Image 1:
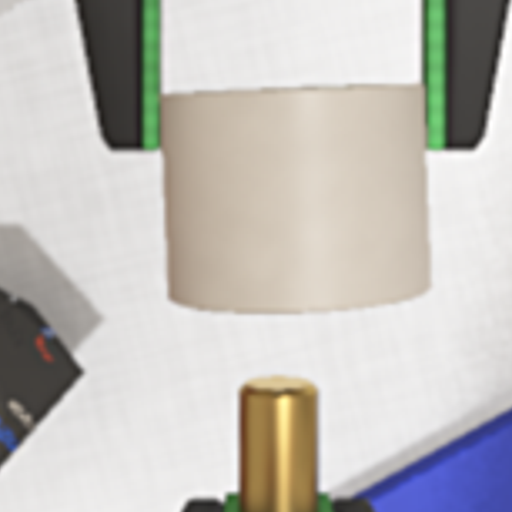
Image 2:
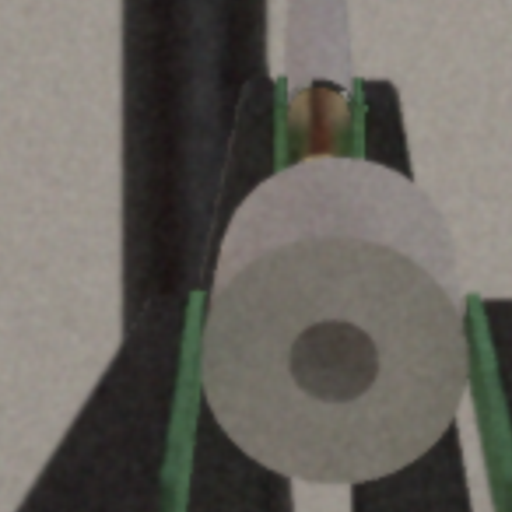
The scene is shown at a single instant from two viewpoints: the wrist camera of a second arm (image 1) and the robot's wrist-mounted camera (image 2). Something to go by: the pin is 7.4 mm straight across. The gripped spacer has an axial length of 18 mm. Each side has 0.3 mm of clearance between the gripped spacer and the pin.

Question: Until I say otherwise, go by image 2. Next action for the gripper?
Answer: Swing the gripped spacer's tail end 2° right, pivoting on its leading end. Move the gripped spacer 2 mm left and 5 mm towards the camera. Then guide it straight on.
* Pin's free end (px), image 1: (278, 382)
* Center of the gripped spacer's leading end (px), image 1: (299, 292)
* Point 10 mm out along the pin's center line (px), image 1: (278, 272)
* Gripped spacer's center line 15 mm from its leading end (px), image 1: (292, 124)
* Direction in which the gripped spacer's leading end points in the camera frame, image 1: [0.04, 1.00, -0.02]
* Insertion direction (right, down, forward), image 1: [0.00, 1.00, -0.02]
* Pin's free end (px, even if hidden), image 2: (320, 191)
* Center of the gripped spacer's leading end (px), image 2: (338, 269)
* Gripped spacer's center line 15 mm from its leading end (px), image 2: (335, 343)
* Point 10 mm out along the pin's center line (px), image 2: (321, 232)
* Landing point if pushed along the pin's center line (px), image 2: (336, 231)
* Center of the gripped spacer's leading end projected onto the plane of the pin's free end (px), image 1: (299, 392)
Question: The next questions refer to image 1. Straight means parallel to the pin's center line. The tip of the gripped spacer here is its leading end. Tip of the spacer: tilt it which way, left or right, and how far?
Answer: 2° to the left
